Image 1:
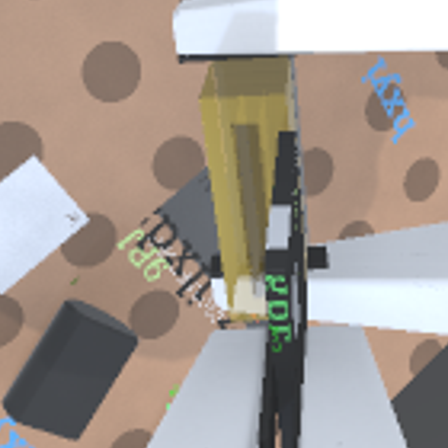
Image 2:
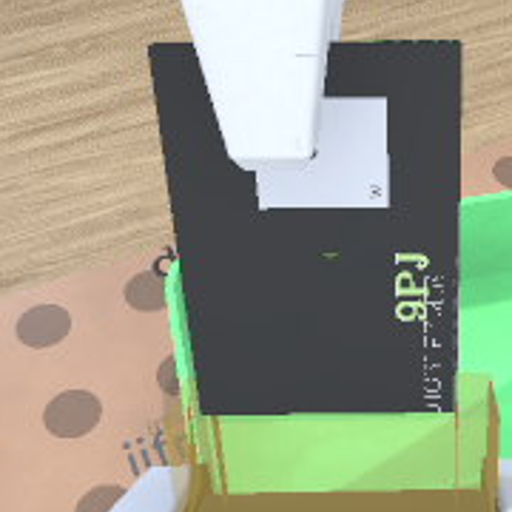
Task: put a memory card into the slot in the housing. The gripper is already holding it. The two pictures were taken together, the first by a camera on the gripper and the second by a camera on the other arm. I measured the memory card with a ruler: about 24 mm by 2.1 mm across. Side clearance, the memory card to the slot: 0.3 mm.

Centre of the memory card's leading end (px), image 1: [293, 218]
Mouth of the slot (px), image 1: [256, 216]
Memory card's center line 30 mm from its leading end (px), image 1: [285, 362]
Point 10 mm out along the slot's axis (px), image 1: [250, 256]
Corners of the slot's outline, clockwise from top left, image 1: [234, 126], [257, 125], [275, 296], [255, 297]
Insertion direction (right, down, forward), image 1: [-0.04, -0.52, 0.85]
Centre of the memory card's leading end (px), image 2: [329, 409]
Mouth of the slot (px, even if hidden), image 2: [334, 396]
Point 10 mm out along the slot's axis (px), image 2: [329, 302]
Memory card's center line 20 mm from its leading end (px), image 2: [316, 198]
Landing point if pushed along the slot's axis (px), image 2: [330, 419]
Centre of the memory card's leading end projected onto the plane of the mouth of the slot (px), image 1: [294, 215]

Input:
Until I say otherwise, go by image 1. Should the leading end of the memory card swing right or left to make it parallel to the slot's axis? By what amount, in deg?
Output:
0°

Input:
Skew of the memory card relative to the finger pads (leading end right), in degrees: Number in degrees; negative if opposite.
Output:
0

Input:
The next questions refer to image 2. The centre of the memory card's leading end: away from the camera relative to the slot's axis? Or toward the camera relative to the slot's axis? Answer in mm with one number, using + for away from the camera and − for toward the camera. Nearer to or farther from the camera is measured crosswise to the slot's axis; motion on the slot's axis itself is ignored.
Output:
-4.8

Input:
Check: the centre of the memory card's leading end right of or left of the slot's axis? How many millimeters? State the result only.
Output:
Left, 0.6 mm
